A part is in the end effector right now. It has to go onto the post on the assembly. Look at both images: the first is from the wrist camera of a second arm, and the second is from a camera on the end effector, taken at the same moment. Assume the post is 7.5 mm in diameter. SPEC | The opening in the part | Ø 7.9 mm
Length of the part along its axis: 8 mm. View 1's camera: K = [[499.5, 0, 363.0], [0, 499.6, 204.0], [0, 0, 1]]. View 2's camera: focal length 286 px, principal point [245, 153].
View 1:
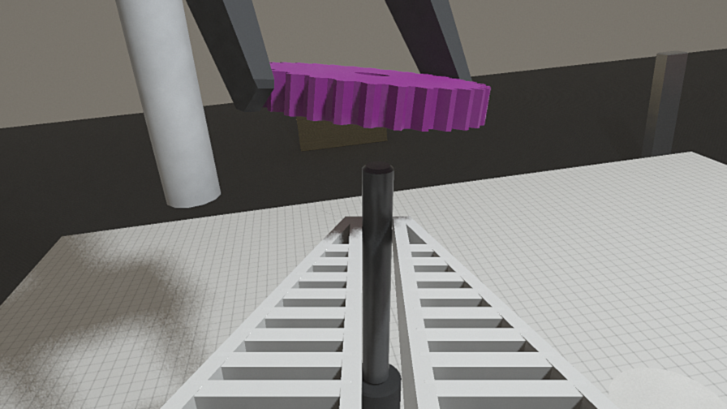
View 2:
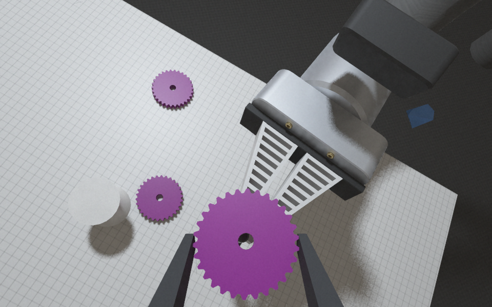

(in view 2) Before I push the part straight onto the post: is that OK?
No. Tilt the part's rear end 7° right, pivoting on its leading end. Move the part 3.4 mm up in the image. Then guide it straight on.
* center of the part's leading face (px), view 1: [368, 108]
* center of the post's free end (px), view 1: [378, 165]
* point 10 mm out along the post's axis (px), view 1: [378, 123]
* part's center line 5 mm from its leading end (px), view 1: [371, 86]
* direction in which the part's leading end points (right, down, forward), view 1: [-0.09, 0.95, 0.31]
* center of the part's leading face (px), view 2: [245, 241]
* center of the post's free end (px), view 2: [242, 235]
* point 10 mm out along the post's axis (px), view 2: [244, 234]
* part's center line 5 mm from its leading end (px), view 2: [245, 241]
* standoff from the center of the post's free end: 12.7 mm
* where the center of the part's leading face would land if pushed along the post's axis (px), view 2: [243, 241]
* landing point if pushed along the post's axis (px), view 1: [368, 161]

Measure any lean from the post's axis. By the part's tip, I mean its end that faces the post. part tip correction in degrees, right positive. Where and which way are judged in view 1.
5

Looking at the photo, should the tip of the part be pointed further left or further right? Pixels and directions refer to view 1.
It should be pointed further right.

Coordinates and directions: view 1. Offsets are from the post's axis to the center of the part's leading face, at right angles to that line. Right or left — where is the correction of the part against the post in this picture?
Right

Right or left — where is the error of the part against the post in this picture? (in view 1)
Left
